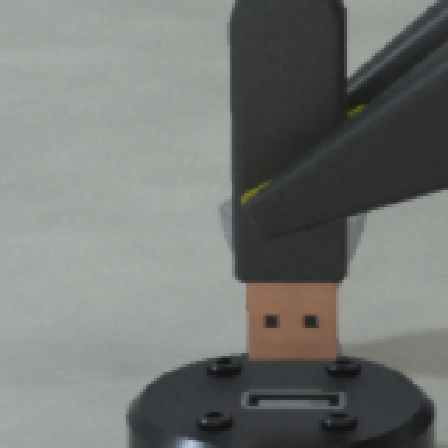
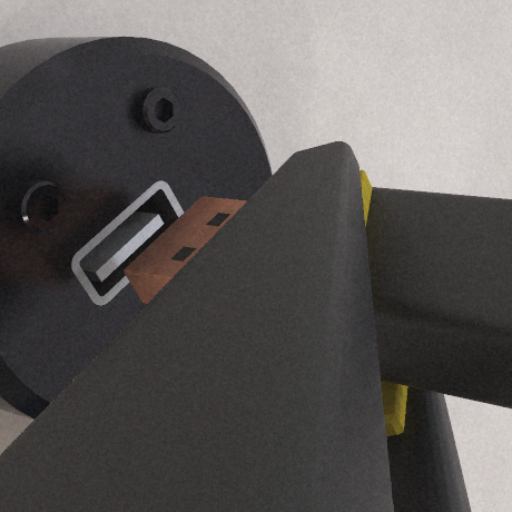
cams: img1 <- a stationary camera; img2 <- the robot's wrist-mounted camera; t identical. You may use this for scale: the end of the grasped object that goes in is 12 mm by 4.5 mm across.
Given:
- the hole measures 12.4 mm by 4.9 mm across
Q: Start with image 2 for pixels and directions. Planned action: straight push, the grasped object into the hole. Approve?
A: Yes. It's lined up and straight, so push it straight in.
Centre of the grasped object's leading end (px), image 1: (292, 355)
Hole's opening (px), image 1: (293, 400)
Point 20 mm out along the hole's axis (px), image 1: (291, 261)
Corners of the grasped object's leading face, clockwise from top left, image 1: (249, 350), (337, 350), (336, 361), (247, 361)
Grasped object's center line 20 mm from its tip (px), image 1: (290, 215)
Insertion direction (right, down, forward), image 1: [0.04, 0.94, 0.33]
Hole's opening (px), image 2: (131, 241)
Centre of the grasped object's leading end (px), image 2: (172, 248)
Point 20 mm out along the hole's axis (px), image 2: (267, 261)
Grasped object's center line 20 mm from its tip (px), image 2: (318, 270)
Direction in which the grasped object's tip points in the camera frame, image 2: [-0.83, -0.05, 0.55]
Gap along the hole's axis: 6.4 mm
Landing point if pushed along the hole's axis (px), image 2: (132, 241)
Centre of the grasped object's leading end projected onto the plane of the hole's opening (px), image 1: (293, 400)
